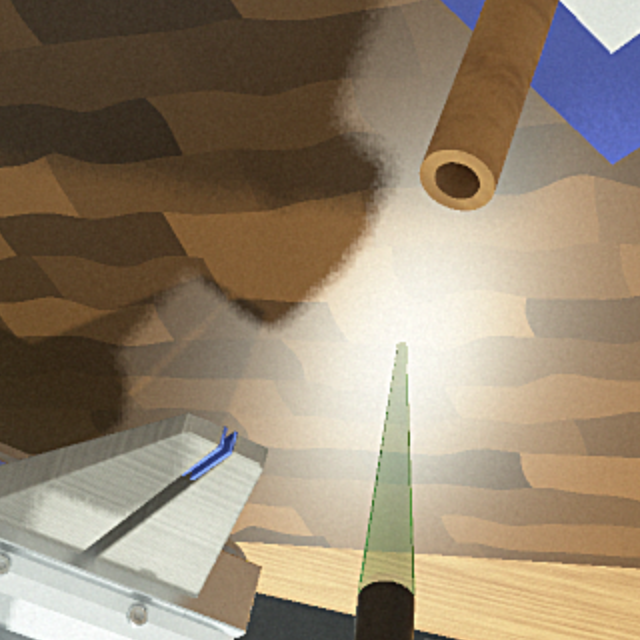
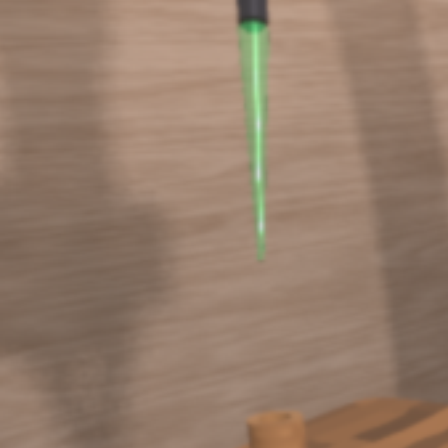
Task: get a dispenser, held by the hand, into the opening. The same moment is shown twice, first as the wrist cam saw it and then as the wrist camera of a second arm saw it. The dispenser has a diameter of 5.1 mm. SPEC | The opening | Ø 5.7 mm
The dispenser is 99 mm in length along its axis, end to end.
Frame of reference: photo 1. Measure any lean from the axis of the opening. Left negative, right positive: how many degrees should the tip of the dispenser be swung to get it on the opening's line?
9°
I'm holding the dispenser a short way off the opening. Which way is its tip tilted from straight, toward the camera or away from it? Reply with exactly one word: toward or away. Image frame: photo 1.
away
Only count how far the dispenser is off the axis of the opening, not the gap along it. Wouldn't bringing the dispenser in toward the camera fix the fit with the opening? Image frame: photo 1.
Yes
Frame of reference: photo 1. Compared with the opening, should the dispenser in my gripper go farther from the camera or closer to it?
It should go closer to the camera.
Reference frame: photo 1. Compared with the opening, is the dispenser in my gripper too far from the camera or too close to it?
It's too far from the camera.
